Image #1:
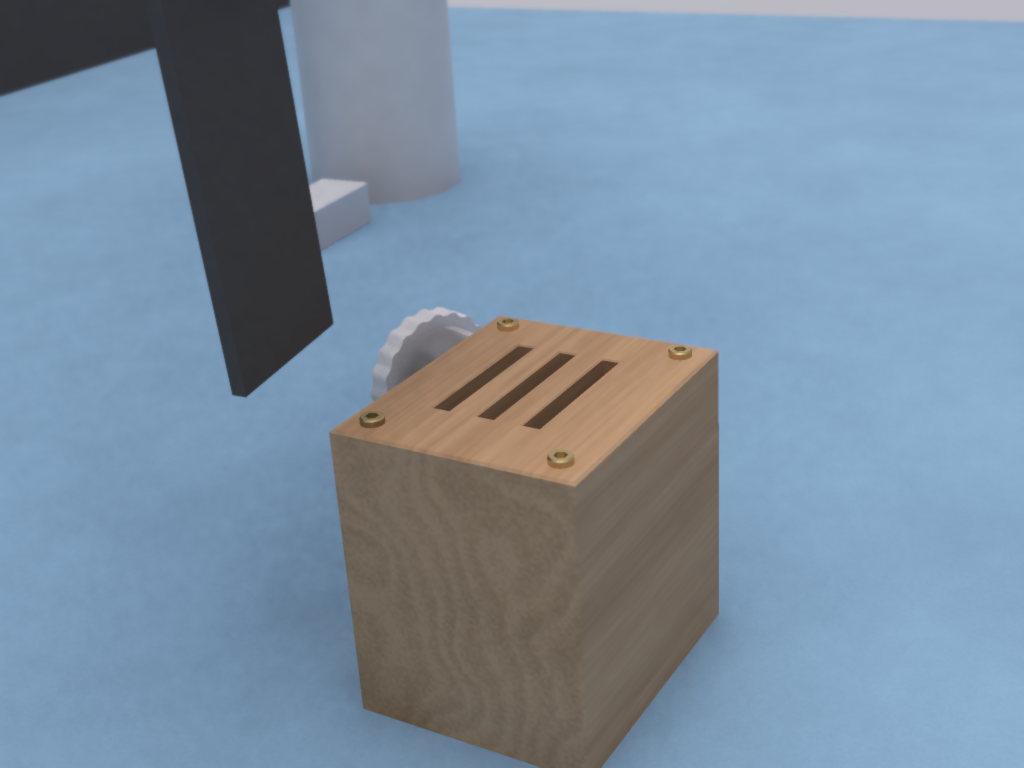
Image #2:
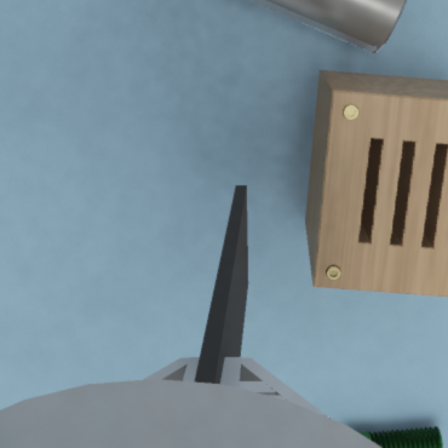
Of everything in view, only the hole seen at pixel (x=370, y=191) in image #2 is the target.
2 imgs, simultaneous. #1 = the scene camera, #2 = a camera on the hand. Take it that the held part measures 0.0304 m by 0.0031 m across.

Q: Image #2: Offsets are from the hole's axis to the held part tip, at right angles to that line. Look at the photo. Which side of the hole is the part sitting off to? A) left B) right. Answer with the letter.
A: A
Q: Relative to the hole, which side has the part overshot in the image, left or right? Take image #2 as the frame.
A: Left
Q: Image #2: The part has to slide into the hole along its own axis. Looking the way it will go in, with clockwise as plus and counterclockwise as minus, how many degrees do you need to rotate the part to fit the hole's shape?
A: +5°
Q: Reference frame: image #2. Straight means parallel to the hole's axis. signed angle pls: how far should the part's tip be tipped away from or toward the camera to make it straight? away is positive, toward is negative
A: +5°
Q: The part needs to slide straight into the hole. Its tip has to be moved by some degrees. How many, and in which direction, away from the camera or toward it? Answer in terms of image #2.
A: 5 degrees, away from the camera.
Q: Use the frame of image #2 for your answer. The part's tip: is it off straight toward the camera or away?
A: Toward, by 5°.
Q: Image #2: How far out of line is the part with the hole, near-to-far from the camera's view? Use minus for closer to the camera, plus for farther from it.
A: +6.7 mm
